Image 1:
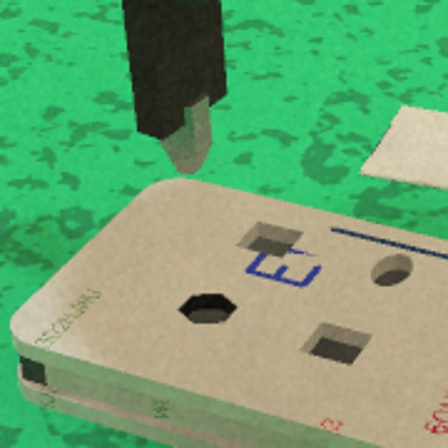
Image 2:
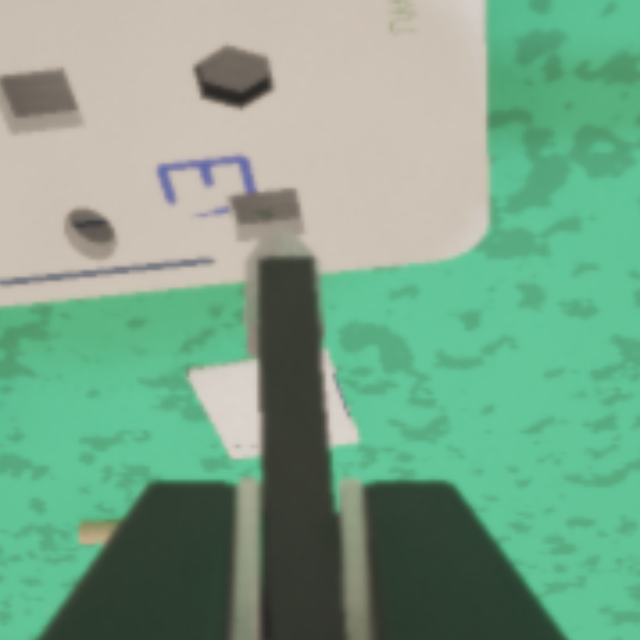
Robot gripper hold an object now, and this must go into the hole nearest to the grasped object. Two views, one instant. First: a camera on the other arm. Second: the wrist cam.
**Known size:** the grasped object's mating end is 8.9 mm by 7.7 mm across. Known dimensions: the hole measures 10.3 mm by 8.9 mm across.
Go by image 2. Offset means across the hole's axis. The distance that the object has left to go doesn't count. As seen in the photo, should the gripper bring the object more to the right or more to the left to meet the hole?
It should bring it more to the left.
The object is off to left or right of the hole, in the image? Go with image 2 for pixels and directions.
Right
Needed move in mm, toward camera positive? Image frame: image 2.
3.0 mm
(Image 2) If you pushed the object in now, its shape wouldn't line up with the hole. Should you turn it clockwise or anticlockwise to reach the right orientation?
Turn it anticlockwise.
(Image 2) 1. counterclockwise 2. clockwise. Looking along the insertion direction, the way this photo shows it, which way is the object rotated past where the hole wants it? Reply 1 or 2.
2
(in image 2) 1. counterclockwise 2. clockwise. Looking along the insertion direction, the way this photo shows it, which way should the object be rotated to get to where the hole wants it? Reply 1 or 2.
1
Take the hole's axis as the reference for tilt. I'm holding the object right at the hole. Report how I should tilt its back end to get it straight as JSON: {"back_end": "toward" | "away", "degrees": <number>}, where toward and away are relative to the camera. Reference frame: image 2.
{"back_end": "away", "degrees": 2.1}
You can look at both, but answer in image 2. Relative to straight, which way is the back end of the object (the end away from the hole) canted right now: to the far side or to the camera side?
Camera side
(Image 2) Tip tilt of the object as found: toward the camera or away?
As found, the tip is tilted 2.1° away from the camera.
